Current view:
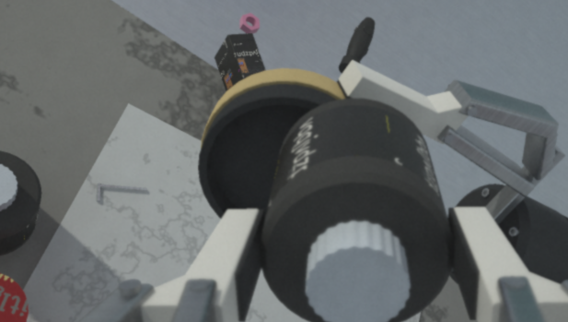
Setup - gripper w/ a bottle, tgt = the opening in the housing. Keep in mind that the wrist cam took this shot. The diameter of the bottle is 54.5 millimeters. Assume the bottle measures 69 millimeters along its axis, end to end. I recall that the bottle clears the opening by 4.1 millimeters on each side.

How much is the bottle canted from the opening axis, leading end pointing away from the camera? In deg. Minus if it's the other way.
3
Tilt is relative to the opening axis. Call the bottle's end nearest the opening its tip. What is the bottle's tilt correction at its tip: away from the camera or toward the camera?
The tip needs 3° toward the camera.
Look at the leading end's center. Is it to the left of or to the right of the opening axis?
right
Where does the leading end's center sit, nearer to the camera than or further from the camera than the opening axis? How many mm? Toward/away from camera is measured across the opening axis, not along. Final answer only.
nearer, 16.5 mm
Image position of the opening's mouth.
(286, 178)
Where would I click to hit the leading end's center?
(354, 167)
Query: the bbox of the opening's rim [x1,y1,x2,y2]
[206, 105, 365, 241]
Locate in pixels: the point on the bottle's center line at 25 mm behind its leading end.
(355, 203)
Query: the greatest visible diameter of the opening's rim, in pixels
160 px
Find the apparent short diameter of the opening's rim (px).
135 px
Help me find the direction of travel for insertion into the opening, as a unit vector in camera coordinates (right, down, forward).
[0.00, -0.55, 0.84]
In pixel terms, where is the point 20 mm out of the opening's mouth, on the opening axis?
(281, 206)
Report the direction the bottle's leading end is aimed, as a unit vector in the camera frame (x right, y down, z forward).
[-0.01, -0.50, 0.87]
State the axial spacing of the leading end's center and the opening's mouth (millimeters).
15.6 mm
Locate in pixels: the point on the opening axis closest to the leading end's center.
(282, 199)
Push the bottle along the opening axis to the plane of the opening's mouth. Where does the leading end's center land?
(354, 147)
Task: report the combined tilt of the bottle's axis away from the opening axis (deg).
3°
